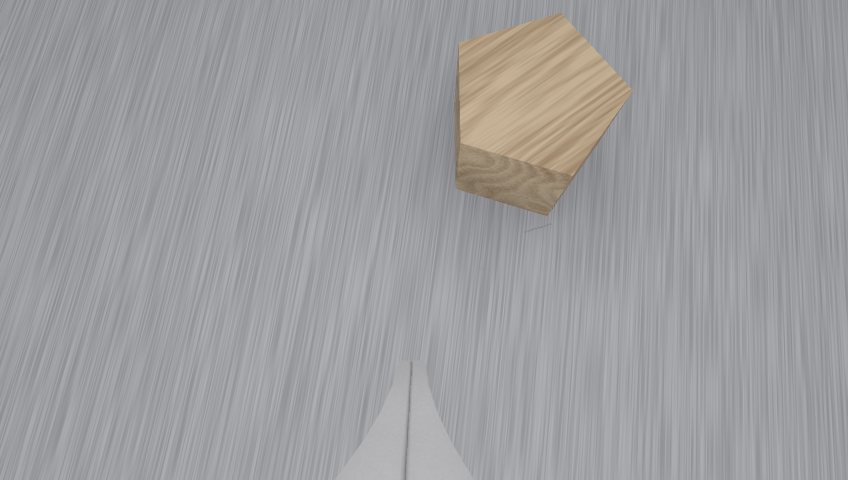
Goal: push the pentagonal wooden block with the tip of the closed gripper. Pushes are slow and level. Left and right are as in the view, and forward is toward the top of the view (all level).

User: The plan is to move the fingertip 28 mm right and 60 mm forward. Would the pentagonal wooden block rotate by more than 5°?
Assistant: No

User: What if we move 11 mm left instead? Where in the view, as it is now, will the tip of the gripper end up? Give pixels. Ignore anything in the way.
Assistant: (372, 365)

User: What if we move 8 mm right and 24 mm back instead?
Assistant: (440, 457)
